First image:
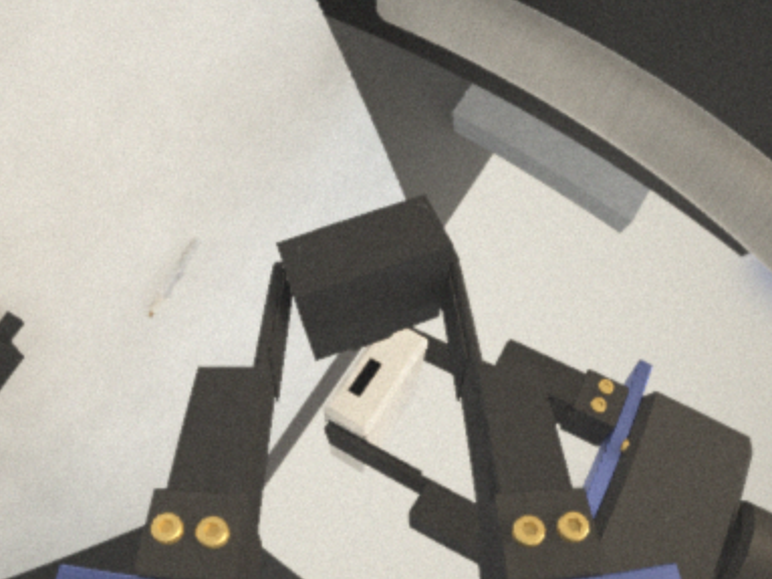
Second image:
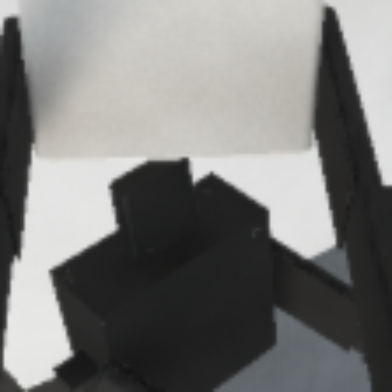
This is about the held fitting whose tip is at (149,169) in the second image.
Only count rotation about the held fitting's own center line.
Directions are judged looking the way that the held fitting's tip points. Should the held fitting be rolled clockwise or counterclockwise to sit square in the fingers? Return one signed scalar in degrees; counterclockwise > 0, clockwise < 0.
-20
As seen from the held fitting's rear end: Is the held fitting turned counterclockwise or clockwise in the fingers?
Counterclockwise
